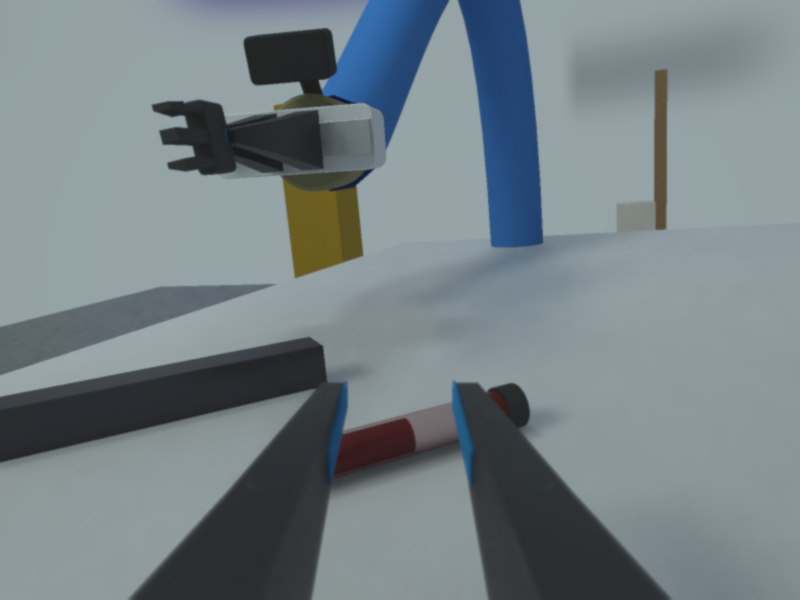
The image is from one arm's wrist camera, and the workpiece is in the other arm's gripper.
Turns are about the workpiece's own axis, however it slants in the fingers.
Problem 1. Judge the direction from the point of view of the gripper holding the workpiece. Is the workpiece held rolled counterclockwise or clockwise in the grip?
Clockwise

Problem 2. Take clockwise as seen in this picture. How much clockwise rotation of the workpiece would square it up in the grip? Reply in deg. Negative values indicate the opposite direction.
6.3

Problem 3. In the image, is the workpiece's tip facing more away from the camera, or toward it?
Toward
